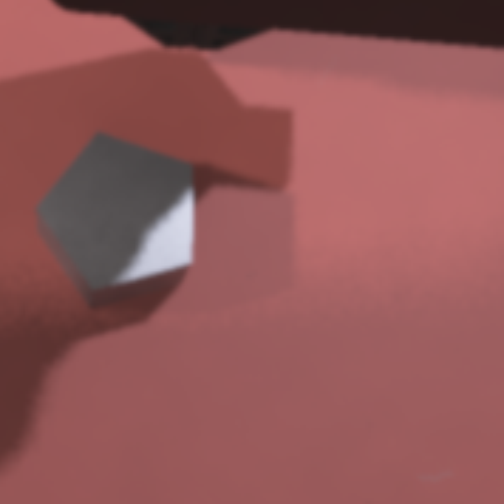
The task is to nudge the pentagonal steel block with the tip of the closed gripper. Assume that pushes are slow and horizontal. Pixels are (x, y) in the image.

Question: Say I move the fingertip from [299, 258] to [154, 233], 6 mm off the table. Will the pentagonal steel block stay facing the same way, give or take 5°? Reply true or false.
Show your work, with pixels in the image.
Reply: In the image, it goes mostly left.
The center of mass is at [119, 223]. Projected to the push's height, it's at [118, 229].
The push's line passes through the center of mass.
Pushing left, through the center of mass, slides it with almost no turn.
Answer: true
